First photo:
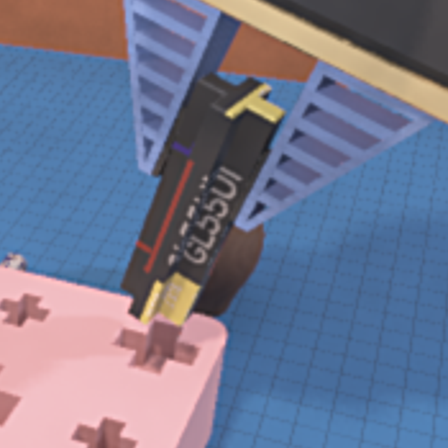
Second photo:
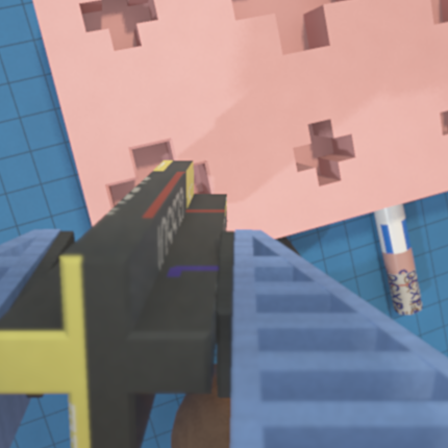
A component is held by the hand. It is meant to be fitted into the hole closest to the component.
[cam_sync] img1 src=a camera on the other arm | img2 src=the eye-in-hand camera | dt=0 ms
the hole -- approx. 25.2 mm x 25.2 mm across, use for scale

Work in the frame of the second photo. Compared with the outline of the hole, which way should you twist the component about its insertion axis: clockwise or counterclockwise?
Twist it counterclockwise.

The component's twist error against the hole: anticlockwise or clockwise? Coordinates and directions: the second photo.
The twist error is clockwise.

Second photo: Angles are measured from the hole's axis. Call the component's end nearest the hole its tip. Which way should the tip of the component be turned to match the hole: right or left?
Left

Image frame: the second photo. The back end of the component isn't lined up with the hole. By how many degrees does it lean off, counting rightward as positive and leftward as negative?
-14°

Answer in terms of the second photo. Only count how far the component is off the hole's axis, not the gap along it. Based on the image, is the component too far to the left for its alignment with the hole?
No

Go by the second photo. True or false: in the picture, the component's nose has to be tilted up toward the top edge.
False

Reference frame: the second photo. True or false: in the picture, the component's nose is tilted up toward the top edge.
True

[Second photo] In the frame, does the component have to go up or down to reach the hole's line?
It has to go up in the frame.
